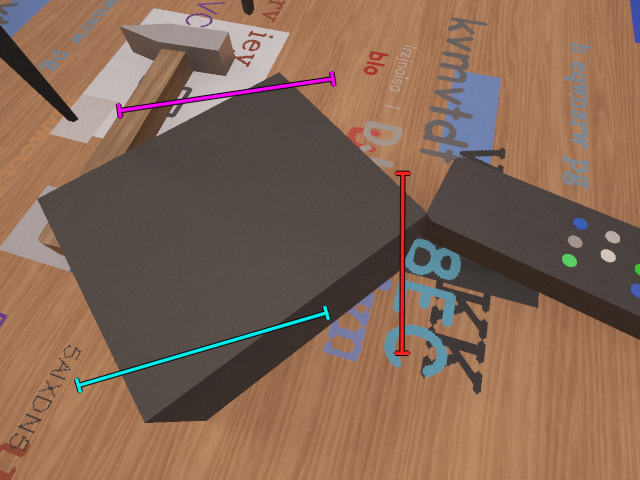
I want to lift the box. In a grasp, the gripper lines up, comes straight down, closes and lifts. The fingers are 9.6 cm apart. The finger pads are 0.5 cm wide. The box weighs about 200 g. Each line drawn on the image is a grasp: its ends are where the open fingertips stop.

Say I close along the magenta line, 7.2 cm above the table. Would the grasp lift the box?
No
